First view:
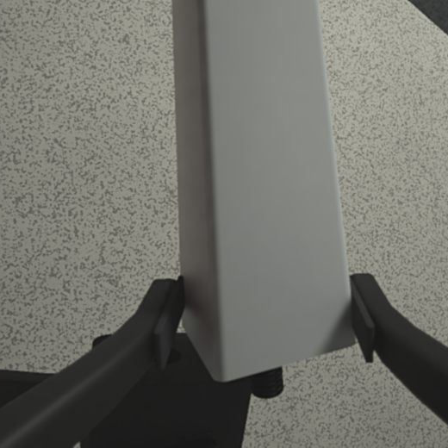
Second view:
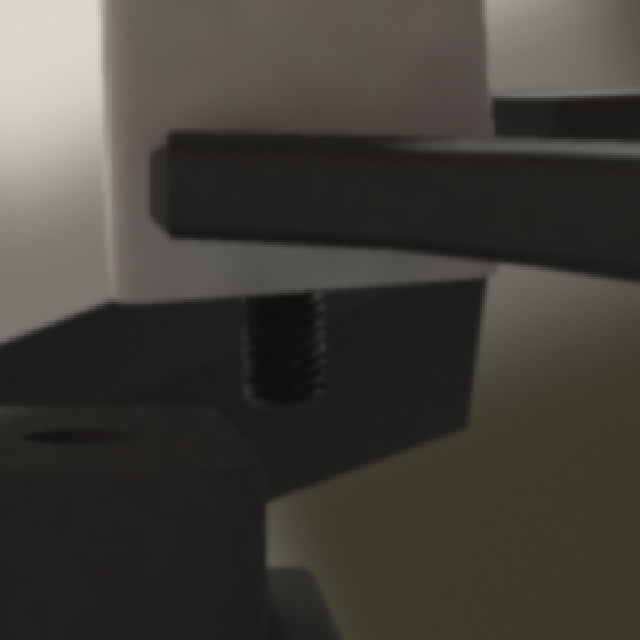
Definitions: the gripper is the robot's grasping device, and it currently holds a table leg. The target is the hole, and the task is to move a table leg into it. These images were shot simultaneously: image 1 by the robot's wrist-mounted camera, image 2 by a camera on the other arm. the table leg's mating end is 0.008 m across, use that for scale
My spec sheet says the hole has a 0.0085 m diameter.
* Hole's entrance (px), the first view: [165, 355]
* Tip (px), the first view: [267, 390]
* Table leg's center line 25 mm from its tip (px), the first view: [260, 287]
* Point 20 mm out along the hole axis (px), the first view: [176, 279]
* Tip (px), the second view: [285, 396]
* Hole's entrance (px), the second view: [76, 436]
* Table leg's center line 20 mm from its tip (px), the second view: [277, 186]
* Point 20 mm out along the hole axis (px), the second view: [74, 181]
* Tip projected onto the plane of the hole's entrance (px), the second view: [285, 406]
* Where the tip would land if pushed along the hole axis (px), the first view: [266, 393]

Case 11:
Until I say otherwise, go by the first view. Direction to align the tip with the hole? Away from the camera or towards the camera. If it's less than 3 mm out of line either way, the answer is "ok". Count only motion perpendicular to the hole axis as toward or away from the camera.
Away

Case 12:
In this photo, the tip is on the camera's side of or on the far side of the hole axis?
Camera's side

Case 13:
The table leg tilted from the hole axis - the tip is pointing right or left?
Right

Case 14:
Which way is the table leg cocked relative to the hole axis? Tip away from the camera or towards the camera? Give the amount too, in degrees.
1 degree away
